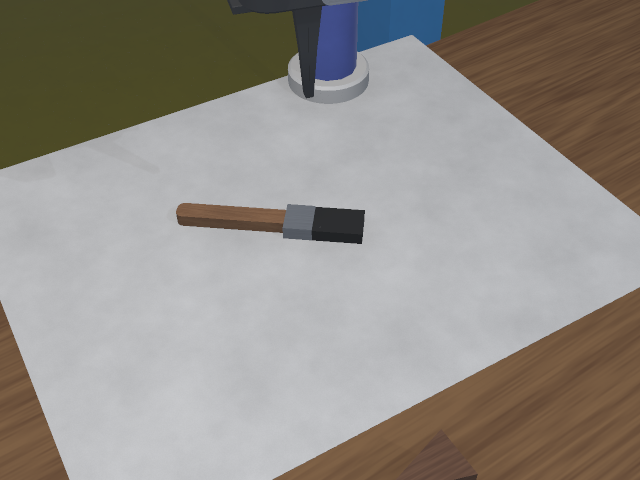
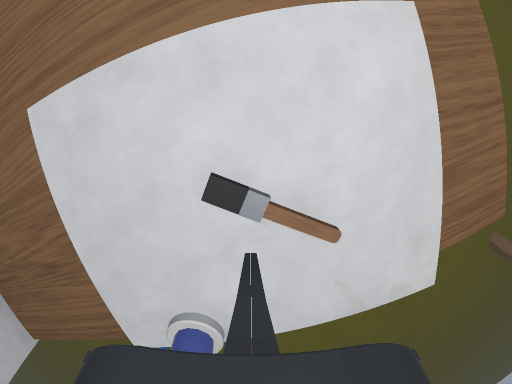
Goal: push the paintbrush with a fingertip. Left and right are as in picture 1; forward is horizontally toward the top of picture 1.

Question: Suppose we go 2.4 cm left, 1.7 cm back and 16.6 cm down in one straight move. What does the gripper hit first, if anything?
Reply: The table
